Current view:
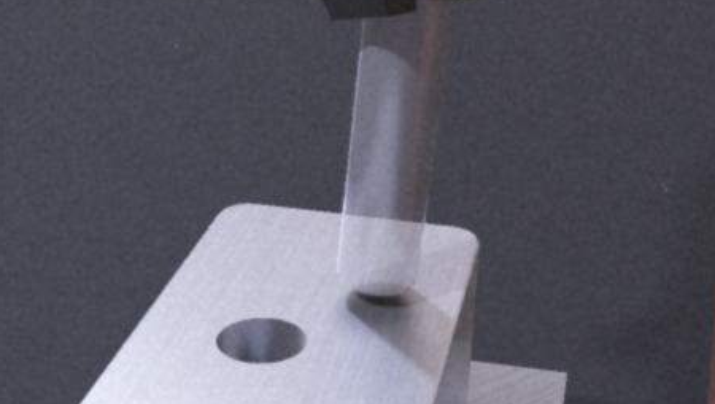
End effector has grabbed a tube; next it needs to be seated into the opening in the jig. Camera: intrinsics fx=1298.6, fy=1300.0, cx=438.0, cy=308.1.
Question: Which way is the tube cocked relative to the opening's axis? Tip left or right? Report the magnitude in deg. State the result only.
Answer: Left, 5°
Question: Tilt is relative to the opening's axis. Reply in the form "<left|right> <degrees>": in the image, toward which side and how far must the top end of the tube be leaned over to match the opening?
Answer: left 5
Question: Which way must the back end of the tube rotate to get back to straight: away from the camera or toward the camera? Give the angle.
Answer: Toward the camera, 3°
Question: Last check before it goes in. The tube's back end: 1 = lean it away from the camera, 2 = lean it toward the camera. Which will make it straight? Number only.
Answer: 2
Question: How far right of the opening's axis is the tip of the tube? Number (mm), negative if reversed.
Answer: 15
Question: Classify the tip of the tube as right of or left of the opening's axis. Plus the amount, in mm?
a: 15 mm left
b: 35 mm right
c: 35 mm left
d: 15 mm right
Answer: d
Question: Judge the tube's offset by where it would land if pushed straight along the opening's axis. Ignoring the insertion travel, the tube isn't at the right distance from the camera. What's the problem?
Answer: It's too far from the camera.
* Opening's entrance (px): [261, 340]
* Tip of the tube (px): [376, 279]
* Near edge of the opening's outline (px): [259, 363]
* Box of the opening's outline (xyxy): [216, 317, 306, 363]
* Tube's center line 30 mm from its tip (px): [402, 65]
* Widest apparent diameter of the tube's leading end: 73 px
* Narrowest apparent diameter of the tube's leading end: 31 px
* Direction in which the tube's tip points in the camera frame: [-0.13, 0.89, 0.44]
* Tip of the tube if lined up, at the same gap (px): [261, 325]
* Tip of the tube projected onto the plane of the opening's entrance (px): [376, 293]
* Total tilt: 5°
